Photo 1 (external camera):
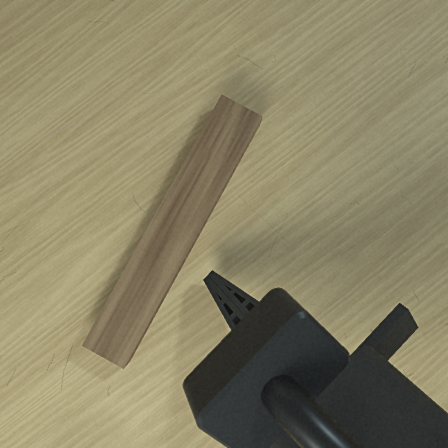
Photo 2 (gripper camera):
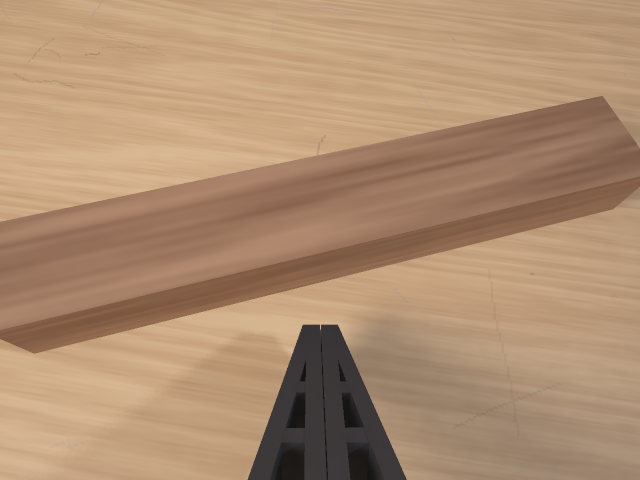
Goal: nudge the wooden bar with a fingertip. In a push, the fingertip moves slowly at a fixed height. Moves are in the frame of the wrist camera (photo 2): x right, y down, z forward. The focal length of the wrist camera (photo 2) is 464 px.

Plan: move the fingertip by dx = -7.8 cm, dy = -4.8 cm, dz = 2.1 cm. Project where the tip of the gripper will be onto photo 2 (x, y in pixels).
[55, 174]

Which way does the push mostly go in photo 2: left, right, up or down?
left

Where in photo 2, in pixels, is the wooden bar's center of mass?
[338, 215]

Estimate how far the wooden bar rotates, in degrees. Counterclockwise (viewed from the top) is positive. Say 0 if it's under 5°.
-24

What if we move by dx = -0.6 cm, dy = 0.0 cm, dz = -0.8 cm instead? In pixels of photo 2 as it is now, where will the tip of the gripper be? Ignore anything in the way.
[294, 361]

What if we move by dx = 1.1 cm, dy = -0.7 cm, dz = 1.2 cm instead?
[359, 315]

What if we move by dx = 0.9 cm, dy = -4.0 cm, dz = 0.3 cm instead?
[357, 192]

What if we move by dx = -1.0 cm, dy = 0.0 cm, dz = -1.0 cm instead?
[276, 364]

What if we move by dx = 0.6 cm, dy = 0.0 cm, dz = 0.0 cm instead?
[345, 353]

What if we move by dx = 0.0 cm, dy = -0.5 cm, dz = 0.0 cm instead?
[319, 332]
